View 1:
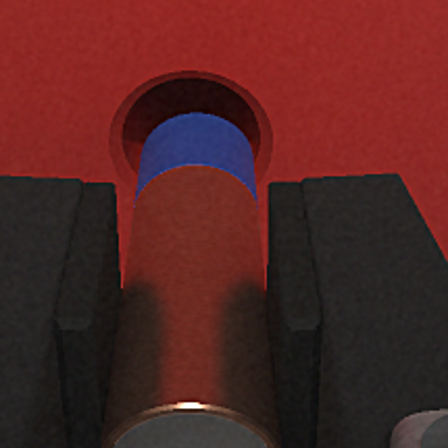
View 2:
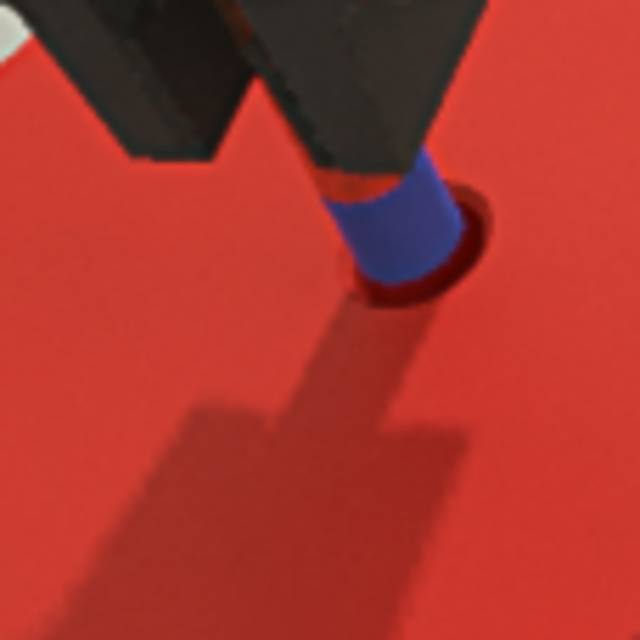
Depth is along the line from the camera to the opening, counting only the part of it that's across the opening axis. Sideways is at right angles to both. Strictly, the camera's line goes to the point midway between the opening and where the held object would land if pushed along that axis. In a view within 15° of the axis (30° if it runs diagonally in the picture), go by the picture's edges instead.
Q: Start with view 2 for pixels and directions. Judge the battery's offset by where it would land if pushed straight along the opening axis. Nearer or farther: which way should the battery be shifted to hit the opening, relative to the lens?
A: Farther

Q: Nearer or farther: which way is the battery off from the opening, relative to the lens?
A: Nearer

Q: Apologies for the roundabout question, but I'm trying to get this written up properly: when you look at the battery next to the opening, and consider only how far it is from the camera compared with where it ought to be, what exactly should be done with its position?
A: Move it farther from the camera
